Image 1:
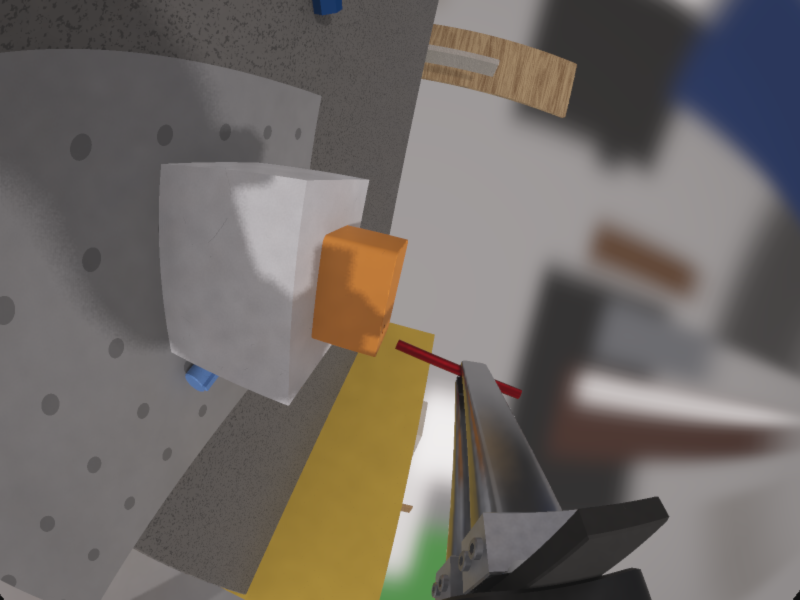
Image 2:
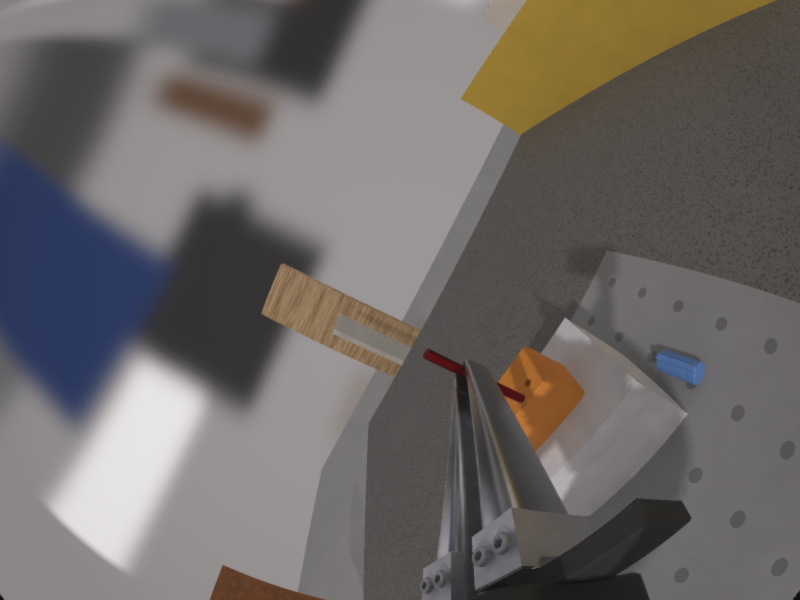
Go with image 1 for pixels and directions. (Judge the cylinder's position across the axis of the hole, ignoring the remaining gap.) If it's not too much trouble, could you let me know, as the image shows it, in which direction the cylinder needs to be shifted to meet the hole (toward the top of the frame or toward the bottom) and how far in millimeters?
Toward the top of the frame, 6 mm
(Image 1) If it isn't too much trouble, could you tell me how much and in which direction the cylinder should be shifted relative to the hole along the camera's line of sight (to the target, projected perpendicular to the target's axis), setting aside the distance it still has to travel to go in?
18 mm away from the camera
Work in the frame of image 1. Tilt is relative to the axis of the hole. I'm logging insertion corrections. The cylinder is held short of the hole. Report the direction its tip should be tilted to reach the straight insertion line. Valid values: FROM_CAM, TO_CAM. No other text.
TO_CAM
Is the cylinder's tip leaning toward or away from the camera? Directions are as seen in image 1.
It's leaning away from the camera.
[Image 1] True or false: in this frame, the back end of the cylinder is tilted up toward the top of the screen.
False
